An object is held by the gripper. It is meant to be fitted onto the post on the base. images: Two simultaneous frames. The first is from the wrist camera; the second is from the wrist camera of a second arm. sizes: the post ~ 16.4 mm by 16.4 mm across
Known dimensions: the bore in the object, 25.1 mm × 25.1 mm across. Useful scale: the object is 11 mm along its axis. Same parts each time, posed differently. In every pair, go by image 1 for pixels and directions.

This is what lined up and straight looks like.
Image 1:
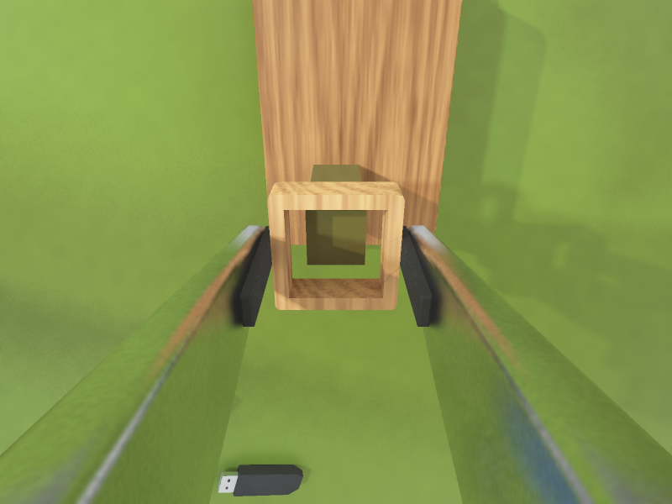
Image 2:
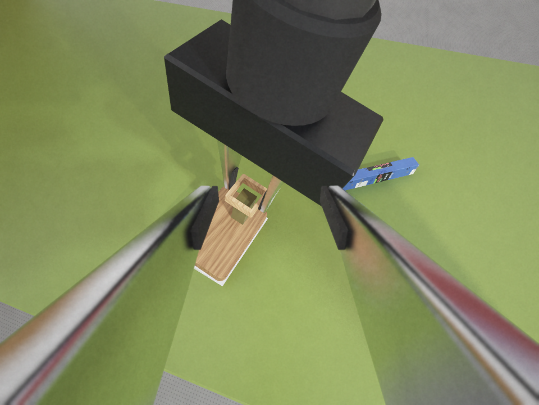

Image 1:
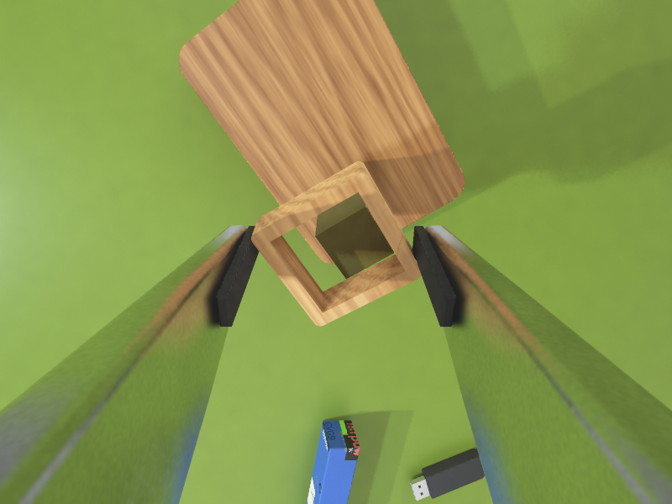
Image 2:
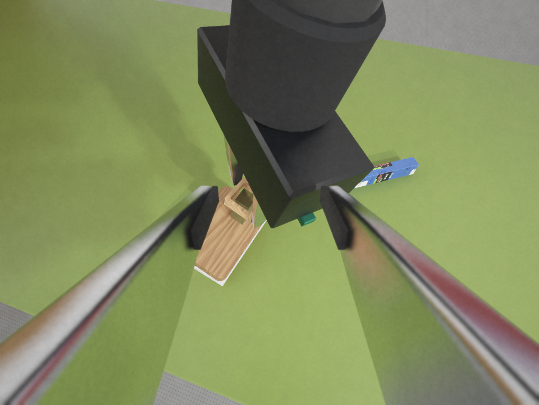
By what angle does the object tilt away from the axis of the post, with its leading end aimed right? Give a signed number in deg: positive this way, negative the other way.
-1
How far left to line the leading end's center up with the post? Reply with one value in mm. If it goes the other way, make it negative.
-4.8
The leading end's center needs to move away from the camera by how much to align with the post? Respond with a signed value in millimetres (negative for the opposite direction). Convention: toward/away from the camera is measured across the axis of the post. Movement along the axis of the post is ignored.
3.0
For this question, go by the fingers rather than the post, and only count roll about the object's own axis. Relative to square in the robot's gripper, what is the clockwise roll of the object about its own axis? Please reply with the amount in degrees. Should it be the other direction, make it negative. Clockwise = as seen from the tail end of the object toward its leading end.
-31
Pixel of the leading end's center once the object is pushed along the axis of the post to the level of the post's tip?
(337, 235)

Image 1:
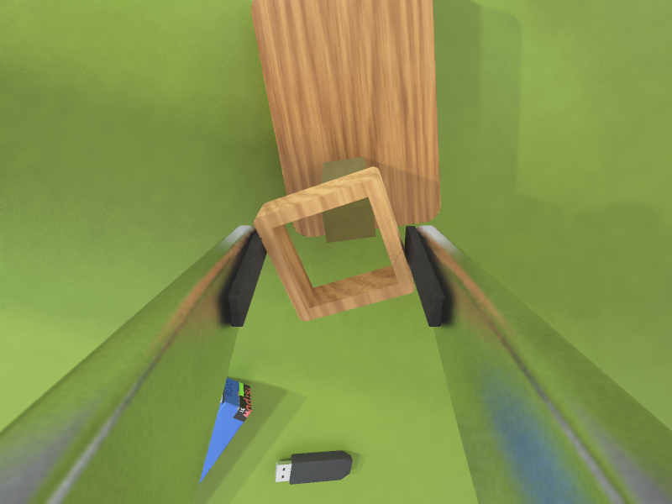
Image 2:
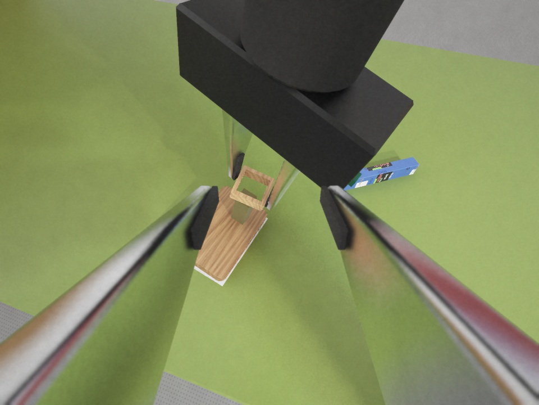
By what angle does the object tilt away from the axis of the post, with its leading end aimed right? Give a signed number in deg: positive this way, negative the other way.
3
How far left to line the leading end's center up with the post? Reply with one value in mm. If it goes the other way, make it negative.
-3.0
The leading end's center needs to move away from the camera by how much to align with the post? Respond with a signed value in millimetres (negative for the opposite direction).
1.2
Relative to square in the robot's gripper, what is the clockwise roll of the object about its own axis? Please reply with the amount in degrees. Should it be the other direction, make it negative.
-20
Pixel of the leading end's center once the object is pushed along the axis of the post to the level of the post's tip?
(338, 213)

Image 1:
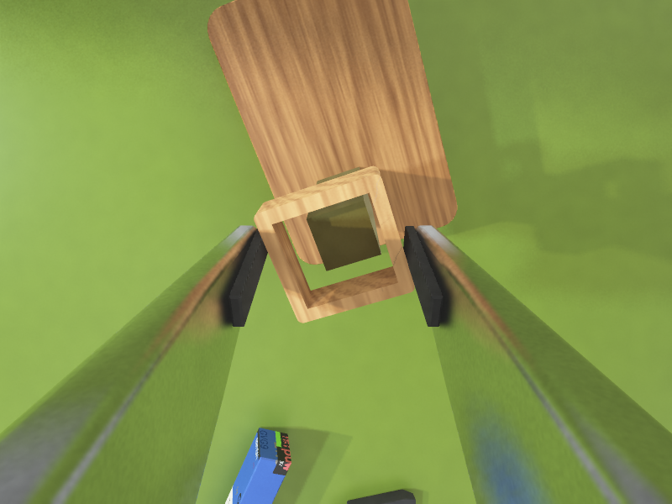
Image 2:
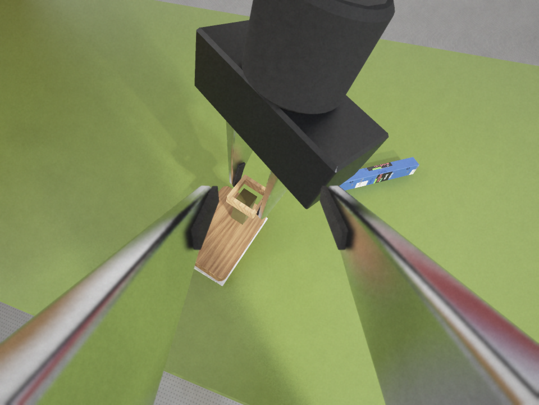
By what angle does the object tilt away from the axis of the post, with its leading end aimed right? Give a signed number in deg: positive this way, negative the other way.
0
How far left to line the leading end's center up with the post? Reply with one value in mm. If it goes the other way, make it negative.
-1.9
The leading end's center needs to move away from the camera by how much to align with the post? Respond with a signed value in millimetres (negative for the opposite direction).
-0.4
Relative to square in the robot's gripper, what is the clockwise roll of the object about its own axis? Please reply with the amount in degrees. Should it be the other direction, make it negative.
-19
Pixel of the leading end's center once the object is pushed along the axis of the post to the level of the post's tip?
(337, 238)
